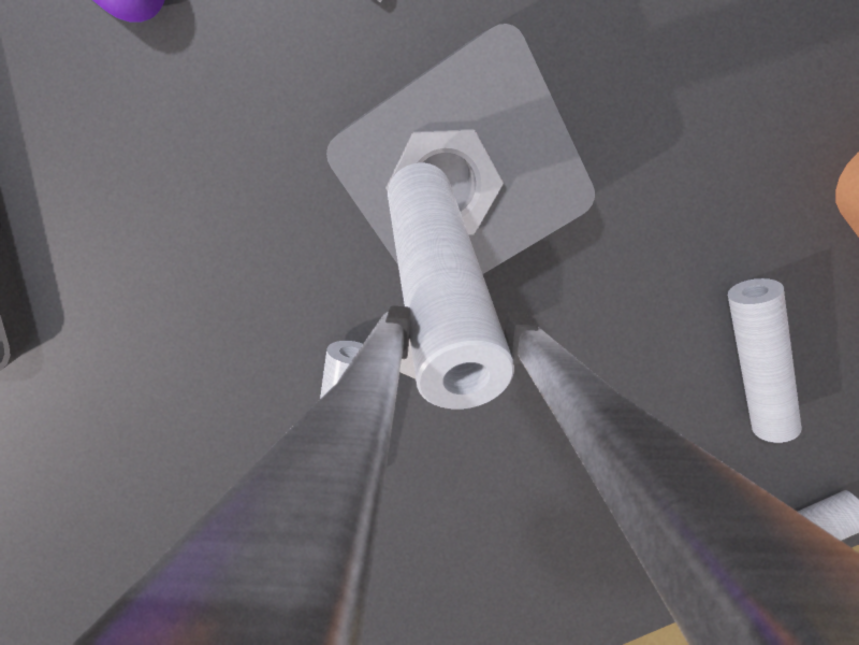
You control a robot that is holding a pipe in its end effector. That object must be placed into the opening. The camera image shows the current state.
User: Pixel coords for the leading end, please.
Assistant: (419, 193)
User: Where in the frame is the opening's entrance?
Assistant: (445, 186)
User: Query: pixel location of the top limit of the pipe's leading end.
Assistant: (420, 162)
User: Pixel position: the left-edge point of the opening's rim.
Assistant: (413, 186)
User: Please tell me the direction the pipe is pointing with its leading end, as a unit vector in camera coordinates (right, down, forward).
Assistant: [-0.13, -0.66, 0.74]
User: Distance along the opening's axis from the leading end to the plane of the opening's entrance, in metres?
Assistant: Hard to tell from nearly end-on: probably 0.0060 to 0.0300 m. A look from the side would help.
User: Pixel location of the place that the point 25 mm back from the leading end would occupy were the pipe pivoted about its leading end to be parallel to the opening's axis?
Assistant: (422, 207)
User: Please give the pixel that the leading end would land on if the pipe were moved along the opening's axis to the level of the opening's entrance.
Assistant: (418, 187)
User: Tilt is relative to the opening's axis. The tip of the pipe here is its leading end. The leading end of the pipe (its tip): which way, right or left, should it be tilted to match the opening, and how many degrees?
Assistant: Right, 4.1°
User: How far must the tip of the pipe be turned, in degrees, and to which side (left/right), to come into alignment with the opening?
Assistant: 4.1 degrees, right
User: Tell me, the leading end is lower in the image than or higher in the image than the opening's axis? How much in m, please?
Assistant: 0.0006 m lower
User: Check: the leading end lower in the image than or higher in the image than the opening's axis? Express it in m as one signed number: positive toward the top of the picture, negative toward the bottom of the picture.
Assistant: -0.0006
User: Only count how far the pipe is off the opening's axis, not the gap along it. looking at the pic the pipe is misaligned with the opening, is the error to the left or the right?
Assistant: to the left
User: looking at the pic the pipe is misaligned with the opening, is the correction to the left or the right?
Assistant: to the right
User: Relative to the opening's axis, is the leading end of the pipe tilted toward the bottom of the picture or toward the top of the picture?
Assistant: up
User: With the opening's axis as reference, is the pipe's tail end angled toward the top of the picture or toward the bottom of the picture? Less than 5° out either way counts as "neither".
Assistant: down
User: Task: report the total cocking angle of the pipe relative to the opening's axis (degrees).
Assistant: 16.7
